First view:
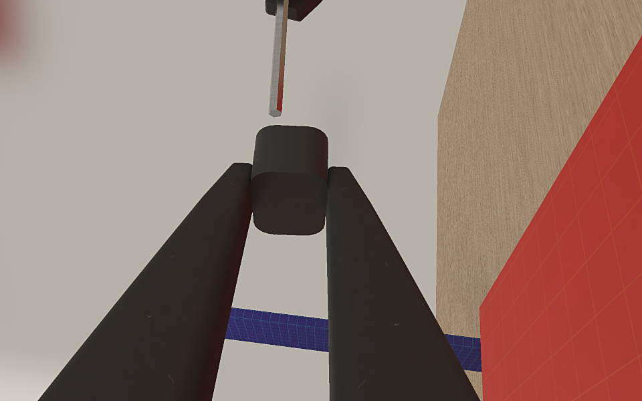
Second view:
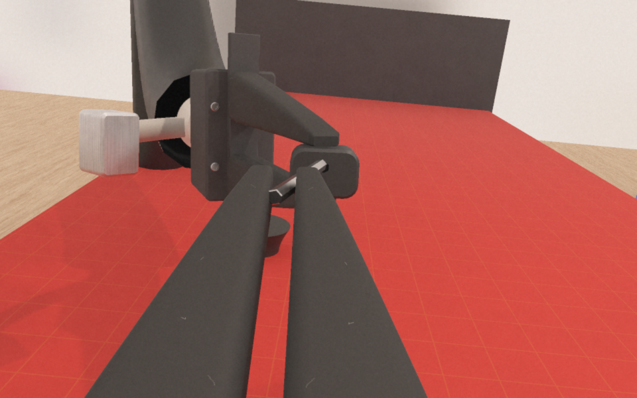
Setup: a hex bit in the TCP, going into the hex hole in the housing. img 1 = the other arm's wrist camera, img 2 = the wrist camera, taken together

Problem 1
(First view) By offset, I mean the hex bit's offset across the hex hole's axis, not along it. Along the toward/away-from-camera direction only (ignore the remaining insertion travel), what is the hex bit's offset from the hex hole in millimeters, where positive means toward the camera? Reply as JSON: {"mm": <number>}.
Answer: {"mm": 1.2}
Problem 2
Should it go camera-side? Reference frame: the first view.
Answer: No.
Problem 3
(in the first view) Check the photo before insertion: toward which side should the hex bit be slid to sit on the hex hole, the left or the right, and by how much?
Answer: The right, 3.1 mm
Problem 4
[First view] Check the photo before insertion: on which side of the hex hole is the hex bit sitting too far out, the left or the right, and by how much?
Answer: The left, 3.1 mm
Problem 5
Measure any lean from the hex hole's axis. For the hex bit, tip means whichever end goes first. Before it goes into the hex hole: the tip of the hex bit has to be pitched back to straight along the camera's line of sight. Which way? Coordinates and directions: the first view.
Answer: Toward the lens
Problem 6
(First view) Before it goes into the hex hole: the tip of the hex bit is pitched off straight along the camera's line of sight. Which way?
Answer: Away from the lens
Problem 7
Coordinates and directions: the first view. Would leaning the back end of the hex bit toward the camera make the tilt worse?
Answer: Yes
